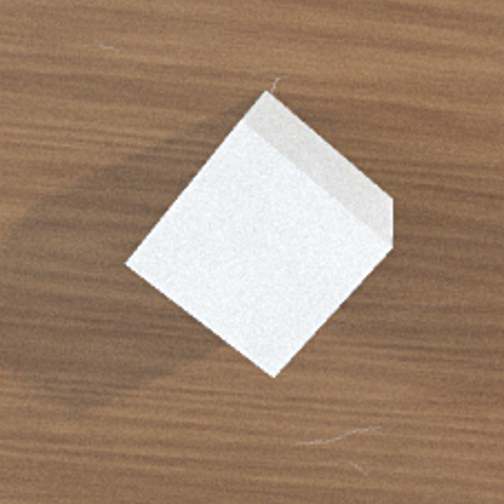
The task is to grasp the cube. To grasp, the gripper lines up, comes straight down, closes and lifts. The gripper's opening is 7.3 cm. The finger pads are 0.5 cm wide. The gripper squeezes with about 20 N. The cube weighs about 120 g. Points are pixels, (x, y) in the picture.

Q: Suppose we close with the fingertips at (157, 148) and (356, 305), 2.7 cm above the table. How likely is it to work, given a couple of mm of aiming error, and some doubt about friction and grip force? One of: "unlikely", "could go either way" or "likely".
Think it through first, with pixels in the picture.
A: Way in: clear.
The fingers overlap it by 2.4 cm from their tips.
Width at the pads: 5.0 cm
Once gripped, the pads press on it head-on.
Weight: about 120 g
Center of mass: (269, 229), 0.2 cm horizontally from the middle of where it's gripped
The pads can hold that.
Answer: likely
